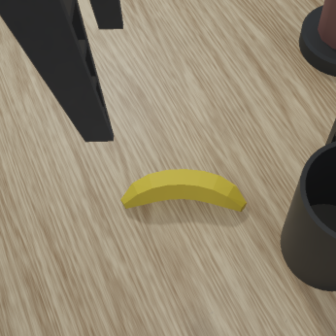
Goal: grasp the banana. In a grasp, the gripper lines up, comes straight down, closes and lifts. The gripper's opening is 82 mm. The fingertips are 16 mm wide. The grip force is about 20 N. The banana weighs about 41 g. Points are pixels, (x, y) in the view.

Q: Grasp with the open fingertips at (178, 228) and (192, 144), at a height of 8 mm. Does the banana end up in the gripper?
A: Yes.
